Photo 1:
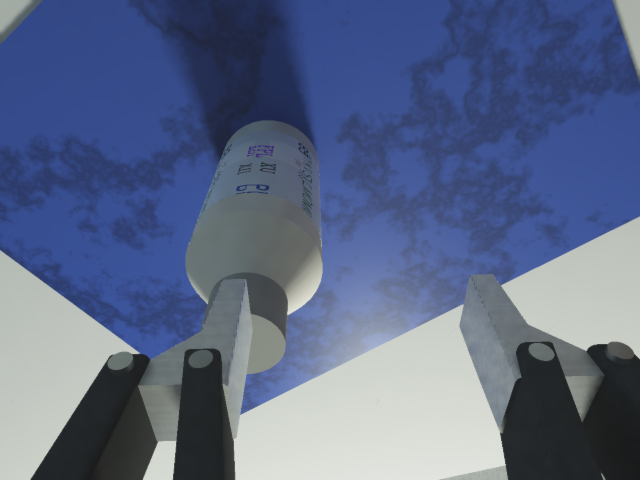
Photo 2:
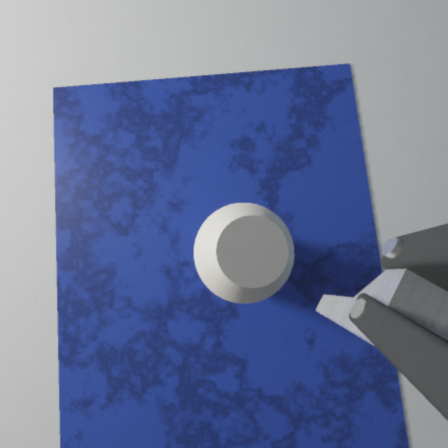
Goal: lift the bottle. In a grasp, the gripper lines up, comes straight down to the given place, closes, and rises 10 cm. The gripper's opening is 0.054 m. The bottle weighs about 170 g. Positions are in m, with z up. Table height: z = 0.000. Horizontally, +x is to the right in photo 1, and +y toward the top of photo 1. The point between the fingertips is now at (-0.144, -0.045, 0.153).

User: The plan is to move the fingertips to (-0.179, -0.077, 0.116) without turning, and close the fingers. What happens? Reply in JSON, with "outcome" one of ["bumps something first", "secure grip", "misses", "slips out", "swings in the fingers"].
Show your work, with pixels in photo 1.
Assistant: Open fingertips: (167, 305) and (321, 302)
Their height above the table: 0.116 m
Way in: clear.
The fingers overlap it by 0.018 m from their tips.
Width at the pads: 0.027 m
Once gripped, the pads press on it head-on.
Weight: about 170 g
Center of mass: (262, 219), 0.002 m horizontally from the middle of where it's gripped
The pads can hold that.
Answer: {"outcome": "secure grip"}

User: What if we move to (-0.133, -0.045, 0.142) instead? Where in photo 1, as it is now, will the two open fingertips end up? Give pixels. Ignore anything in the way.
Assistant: (295, 279) and (494, 275)

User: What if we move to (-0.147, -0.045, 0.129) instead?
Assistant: (249, 252) and (434, 249)

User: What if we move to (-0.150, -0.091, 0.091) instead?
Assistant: (260, 289) and (391, 286)

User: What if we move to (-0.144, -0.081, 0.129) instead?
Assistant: (266, 339) and (426, 335)

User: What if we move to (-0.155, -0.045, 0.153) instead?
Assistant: (204, 306) and (419, 302)

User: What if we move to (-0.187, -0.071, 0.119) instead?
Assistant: (139, 300) and (298, 297)
